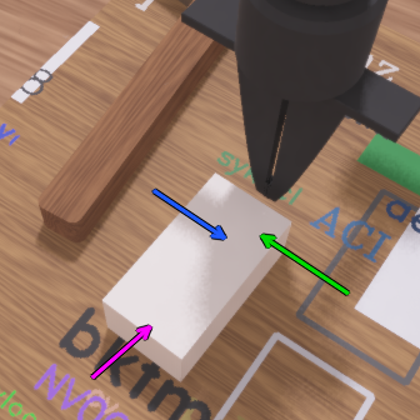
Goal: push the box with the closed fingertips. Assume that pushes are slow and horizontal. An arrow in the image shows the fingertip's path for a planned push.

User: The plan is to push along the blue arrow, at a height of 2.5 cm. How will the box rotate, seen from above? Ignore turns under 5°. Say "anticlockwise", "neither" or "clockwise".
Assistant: clockwise

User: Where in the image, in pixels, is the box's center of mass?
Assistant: [198, 275]

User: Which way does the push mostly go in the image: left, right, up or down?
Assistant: right
